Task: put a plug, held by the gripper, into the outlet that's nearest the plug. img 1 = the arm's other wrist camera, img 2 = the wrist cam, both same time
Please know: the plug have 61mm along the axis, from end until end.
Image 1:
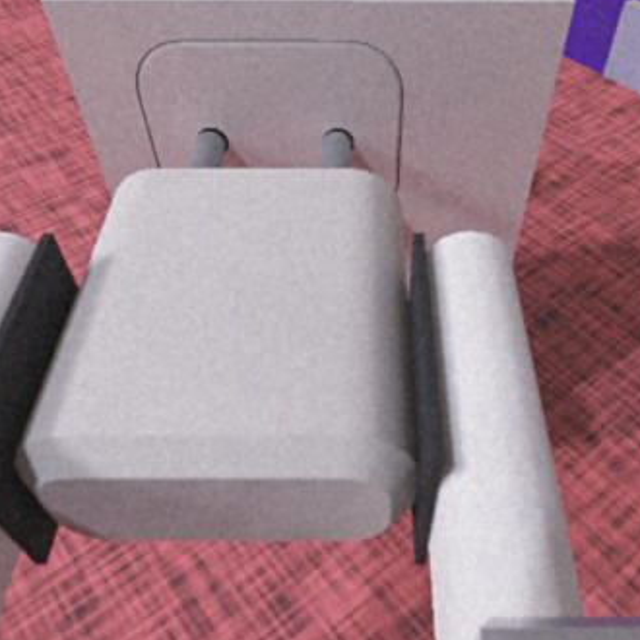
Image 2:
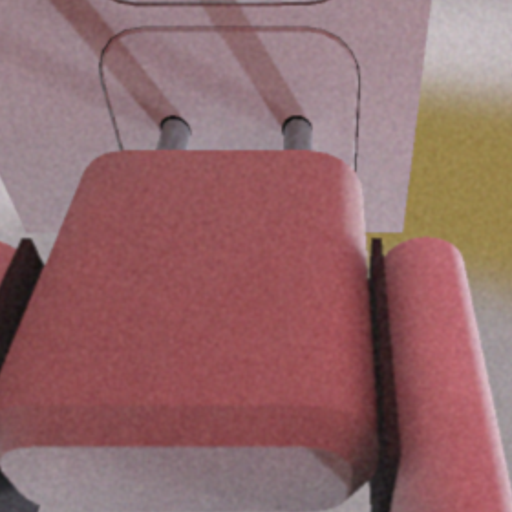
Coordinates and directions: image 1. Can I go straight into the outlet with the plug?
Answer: Yes. It's lined up and straight, so slide it straight in.
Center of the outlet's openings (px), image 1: (275,142)
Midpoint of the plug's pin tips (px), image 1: (274,142)
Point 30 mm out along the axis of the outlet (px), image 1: (254,280)
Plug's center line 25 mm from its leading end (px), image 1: (257,253)
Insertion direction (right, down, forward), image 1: [0.01, -0.78, 0.62]
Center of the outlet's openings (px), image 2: (236,129)
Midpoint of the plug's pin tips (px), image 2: (237,130)
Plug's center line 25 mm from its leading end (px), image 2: (221,234)
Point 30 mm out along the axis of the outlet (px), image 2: (216,259)
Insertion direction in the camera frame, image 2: [-0.01, -0.78, 0.63]
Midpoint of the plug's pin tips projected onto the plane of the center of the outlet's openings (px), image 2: (237,129)
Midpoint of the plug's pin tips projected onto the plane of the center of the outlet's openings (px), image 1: (274,141)
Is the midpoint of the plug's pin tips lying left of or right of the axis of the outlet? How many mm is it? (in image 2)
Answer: 0.2 mm right
